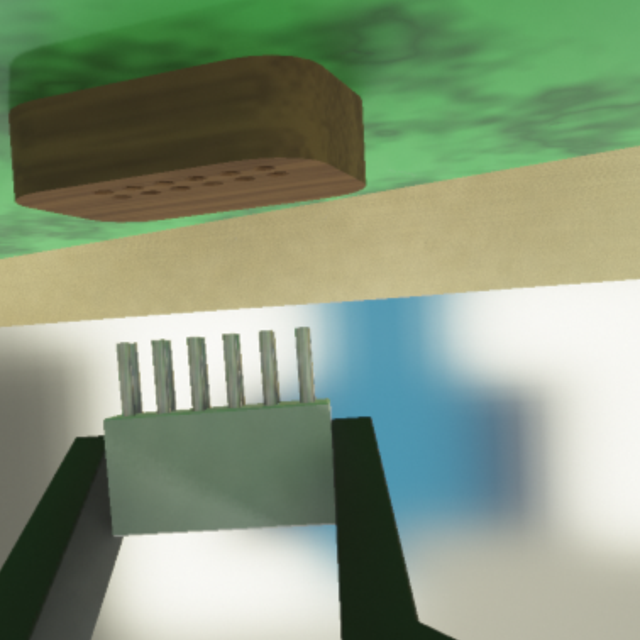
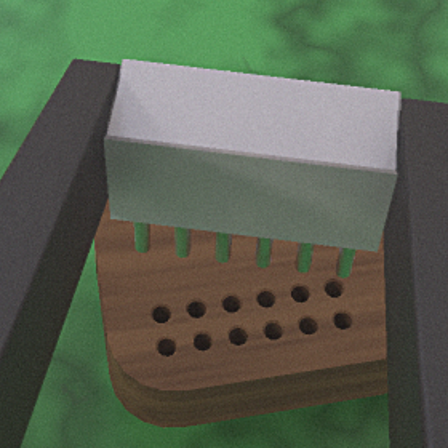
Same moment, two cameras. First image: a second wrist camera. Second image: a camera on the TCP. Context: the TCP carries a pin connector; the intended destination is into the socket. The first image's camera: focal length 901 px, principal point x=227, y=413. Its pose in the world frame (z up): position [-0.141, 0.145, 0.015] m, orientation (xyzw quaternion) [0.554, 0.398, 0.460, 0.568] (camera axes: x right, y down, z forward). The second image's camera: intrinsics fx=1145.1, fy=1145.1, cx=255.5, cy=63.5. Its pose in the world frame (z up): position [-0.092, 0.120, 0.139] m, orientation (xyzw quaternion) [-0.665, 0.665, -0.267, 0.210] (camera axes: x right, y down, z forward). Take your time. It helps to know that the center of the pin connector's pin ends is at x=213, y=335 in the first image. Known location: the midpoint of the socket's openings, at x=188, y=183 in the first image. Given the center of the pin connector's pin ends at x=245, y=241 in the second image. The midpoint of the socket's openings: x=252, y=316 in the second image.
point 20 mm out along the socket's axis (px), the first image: x=196, y=324
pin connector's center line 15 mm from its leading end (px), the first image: x=221, y=439
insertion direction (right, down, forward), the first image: [-0.06, -1.00, -0.07]
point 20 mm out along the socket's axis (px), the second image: x=263, y=244
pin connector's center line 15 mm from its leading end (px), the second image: x=250, y=175
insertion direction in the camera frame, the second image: [-0.08, 0.64, 0.77]
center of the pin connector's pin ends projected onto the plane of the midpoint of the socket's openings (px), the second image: x=234, y=320
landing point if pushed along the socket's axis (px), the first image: x=204, y=181
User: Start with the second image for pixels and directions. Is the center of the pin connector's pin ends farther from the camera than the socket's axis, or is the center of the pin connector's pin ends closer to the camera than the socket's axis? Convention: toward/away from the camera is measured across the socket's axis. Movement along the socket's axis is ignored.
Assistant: closer
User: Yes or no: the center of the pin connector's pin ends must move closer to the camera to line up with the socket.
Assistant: no
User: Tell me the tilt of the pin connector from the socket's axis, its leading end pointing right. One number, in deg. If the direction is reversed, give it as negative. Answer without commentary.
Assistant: 1
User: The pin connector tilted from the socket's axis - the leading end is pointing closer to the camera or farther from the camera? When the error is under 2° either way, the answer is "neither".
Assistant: neither
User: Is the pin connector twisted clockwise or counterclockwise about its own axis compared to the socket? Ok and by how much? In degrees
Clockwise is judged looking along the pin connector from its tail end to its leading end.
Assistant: 18° clockwise
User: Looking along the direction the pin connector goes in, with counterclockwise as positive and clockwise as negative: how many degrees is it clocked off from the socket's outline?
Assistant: -18°
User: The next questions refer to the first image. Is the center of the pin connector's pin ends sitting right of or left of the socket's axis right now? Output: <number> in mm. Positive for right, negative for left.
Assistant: 2.3
